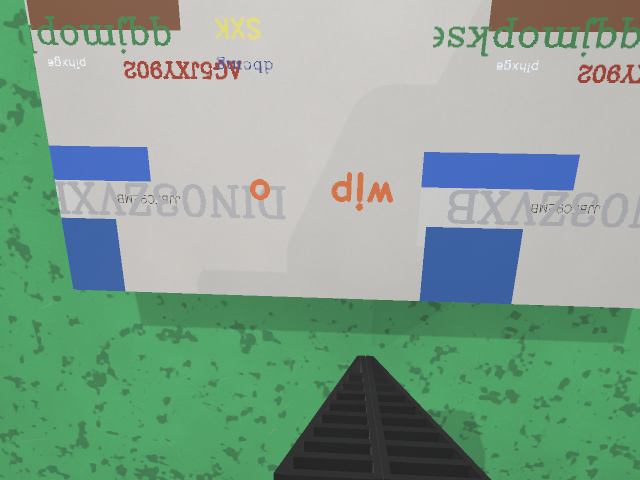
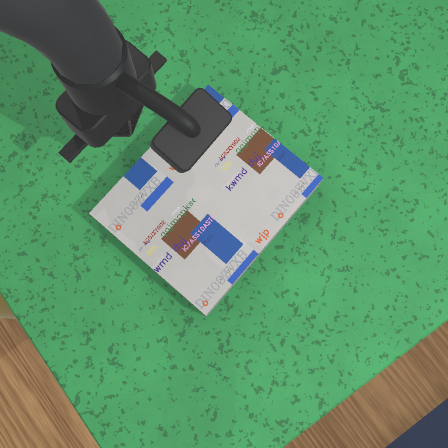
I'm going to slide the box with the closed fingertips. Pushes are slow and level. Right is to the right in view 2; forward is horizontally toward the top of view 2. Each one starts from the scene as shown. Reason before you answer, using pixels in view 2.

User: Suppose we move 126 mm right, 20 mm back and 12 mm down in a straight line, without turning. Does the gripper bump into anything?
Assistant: Path of the gripper's tip: (125, 129) to (248, 152)
Height above the table: 16 mm to 3 mm
After 30 mm, a finger hits the box at (160, 136).
Answer: Yes

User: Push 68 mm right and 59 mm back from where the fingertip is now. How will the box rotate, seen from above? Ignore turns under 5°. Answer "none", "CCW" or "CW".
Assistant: Center of mass: (207, 199)
Path: (125, 129) to (191, 185)
The line of the push goes through the center of mass.
That leaves almost no lever to turn it.
Answer: none

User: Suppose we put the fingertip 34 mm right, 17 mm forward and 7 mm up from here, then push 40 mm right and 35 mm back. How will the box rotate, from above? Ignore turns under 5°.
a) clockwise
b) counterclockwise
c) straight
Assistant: Center of mass: (207, 199)
Path: (158, 111) to (198, 144)
Looking along the push, its line passes 35 mm left of the center of mass.
Pushing on the left turns it clockwise.
Answer: a

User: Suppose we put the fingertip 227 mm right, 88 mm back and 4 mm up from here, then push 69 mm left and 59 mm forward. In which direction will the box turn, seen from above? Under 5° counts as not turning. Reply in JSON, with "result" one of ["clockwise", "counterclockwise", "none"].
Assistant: Center of mass: (207, 199)
Path: (352, 213) to (281, 155)
Looking along the push, its line passes 81 mm right of the center of mass.
Pushing on the right turns it counterclockwise.
Answer: {"result": "counterclockwise"}

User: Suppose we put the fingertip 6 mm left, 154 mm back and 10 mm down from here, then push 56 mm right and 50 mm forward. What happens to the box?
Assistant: Center of mass: (207, 199)
Path: (116, 282) to (173, 232)
Looking along the push, its line passes 1 mm right of the center of mass.
That leaves almost no lever to turn it.
Answer: It slides along with almost no turn.

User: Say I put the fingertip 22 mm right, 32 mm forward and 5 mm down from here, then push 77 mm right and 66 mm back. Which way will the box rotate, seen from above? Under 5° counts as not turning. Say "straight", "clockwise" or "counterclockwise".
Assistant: Center of mass: (207, 199)
Path: (148, 101) to (222, 163)
Looking along the push, its line passes 39 mm left of the center of mass.
Pushing on the left turns it clockwise.
Answer: clockwise

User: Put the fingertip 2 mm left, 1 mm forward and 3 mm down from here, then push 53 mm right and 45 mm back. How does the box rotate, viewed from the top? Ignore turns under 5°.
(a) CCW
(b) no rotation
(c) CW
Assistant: Center of mass: (207, 199)
Path: (124, 129) to (175, 172)
The line of the push goes through the center of mass.
That leaves almost no lever to turn it.
Answer: b

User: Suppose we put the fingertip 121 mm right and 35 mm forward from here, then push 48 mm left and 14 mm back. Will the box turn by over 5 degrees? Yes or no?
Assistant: Center of mass: (207, 199)
Path: (243, 97) to (196, 110)
Looking along the push, its line passes 93 mm right of the center of mass.
Pushing on the right turns it counterclockwise.
Answer: Yes
